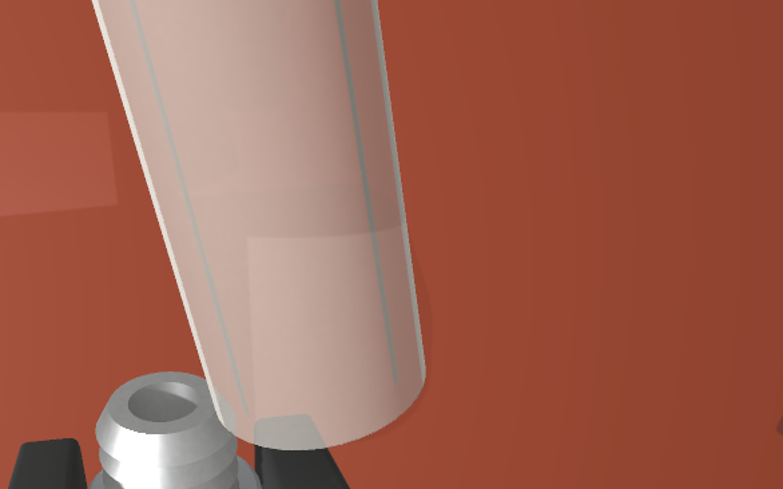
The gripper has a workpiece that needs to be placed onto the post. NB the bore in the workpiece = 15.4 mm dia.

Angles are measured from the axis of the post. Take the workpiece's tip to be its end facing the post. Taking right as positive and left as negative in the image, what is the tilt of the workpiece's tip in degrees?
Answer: 11°
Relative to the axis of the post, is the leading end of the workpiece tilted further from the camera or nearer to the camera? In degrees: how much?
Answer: Further, 1°
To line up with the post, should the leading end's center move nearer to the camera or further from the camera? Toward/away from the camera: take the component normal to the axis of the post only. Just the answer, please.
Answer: Further
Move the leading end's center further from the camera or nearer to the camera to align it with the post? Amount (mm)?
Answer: Further, 4 mm
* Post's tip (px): (163, 401)
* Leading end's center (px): (317, 384)
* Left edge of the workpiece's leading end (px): (215, 405)
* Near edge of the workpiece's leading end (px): (329, 449)
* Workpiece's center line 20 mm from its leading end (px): (277, 195)
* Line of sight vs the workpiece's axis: 56°
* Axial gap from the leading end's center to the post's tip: 4 mm
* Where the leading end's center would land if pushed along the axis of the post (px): (317, 414)
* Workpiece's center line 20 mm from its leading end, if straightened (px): (321, 187)
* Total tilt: 11°
